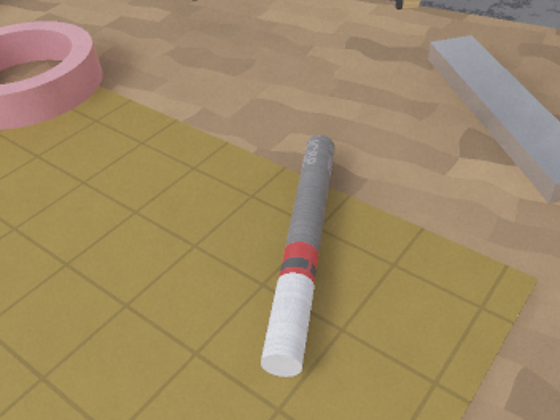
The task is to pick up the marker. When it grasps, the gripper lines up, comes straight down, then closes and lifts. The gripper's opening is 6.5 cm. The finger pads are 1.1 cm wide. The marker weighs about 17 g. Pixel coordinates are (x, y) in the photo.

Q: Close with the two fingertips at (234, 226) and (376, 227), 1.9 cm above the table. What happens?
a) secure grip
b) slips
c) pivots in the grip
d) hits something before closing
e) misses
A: e
